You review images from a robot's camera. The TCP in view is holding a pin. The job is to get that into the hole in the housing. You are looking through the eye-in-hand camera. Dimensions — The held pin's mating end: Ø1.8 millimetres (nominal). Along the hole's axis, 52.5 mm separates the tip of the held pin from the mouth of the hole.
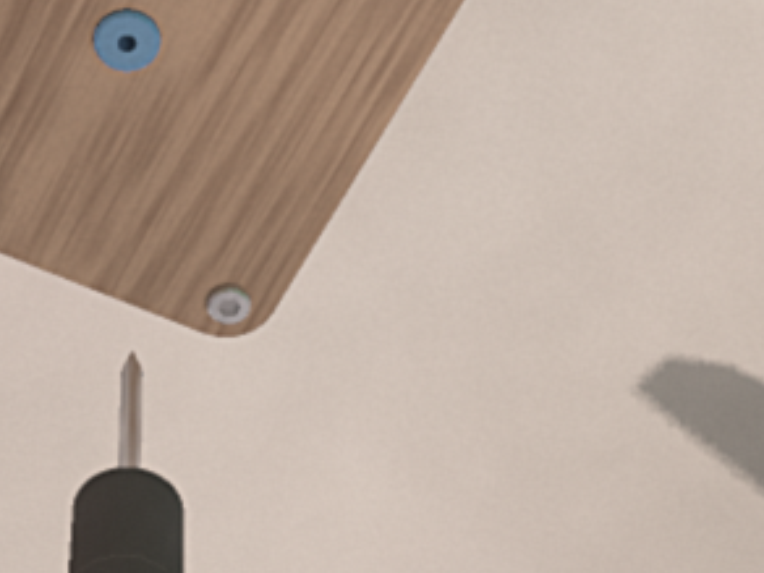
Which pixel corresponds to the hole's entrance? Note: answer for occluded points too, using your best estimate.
(127, 43)
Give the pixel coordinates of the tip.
(132, 352)
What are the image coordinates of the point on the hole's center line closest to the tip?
(125, 331)
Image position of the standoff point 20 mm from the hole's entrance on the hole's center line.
(126, 136)
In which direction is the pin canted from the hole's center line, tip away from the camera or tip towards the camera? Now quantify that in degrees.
1 degree away
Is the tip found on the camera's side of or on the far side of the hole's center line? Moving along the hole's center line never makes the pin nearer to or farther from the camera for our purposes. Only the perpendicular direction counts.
far side
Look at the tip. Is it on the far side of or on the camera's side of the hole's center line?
far side
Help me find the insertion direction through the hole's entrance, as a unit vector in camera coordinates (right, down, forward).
[0.03, -0.44, 0.90]
